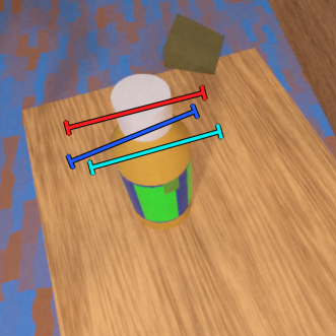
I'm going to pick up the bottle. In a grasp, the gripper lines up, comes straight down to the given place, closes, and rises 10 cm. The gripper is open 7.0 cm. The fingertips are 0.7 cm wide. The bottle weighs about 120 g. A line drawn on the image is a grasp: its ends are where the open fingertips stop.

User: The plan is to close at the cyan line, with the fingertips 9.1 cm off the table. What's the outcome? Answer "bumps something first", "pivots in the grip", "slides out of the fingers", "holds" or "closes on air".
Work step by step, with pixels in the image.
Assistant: Open fingertips: (91, 167) and (219, 131)
Way in: clear.
The fingers overlap it by 2.6 cm from their tips.
They meet a corner or a slope.
That's too steep for friction to hold.
Answer: slides out of the fingers
